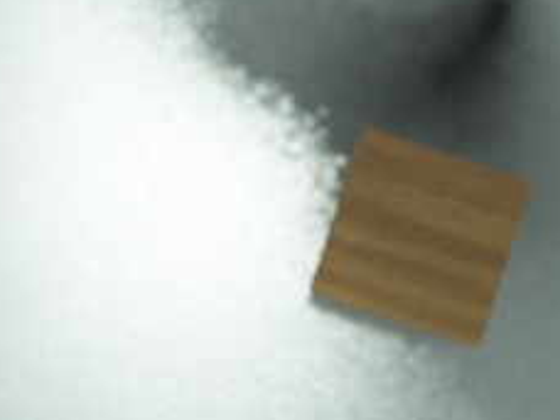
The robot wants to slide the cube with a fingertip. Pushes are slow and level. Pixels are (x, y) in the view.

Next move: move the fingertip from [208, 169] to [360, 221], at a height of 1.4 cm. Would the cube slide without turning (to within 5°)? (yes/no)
yes
